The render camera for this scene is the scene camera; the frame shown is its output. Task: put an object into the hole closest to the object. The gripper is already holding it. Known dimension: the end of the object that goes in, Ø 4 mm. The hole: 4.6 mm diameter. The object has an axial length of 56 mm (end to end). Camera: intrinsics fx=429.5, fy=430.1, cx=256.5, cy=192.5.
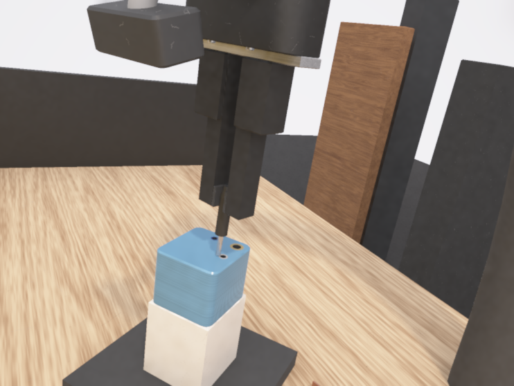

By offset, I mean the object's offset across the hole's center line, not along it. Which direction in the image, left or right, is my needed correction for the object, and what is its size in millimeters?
Right, 4.1 mm

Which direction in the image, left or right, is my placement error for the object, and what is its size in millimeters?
Left, 4.1 mm

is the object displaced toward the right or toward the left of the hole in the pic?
toward the left
